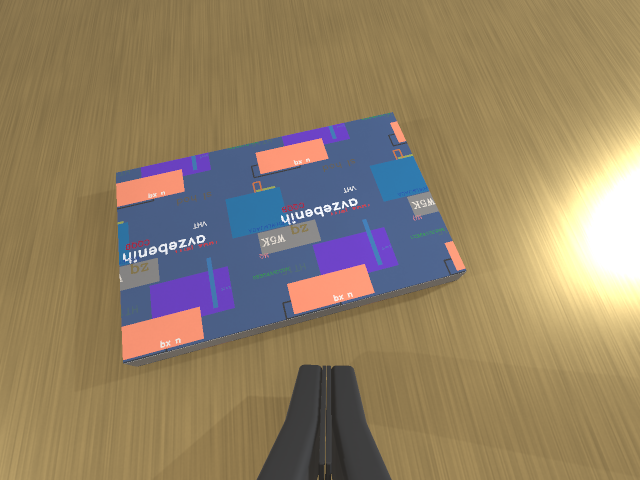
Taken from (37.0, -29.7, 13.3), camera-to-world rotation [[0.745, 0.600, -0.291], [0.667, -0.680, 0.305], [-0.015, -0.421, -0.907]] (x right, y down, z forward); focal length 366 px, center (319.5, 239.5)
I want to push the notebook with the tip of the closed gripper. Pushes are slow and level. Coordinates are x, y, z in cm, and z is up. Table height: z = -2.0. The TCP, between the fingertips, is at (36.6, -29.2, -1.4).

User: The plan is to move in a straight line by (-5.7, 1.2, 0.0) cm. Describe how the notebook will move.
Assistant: It slides, and turns clockwise by about 20° (seen from above).

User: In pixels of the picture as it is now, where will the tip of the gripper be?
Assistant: (246, 271)

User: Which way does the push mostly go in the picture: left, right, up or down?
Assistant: up
